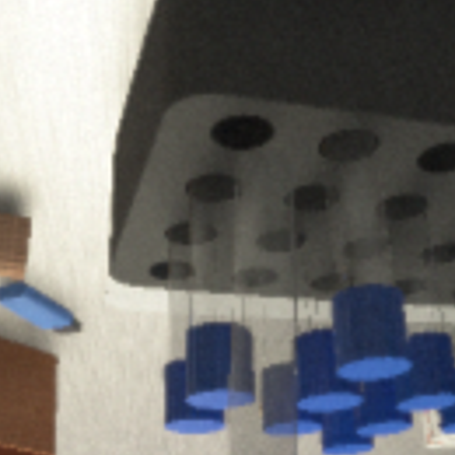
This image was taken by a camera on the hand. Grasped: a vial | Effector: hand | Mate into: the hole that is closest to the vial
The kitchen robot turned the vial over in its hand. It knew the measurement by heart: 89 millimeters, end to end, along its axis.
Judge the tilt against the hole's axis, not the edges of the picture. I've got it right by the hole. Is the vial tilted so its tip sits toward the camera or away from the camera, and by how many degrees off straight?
Tip away from the camera, 4.9°
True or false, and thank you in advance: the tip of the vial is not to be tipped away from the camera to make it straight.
True
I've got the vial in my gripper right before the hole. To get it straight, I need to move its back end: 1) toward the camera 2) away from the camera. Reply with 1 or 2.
2
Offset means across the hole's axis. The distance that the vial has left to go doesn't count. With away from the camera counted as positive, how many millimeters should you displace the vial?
2.3 mm
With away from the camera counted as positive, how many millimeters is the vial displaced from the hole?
-2.3 mm
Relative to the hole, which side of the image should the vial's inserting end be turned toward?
Left
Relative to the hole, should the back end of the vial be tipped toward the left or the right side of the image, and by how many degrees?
Toward the right side, 3.2 degrees
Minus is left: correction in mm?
-4.1 mm
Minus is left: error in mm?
4.1 mm
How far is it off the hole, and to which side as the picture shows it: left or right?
4.1 mm to the right
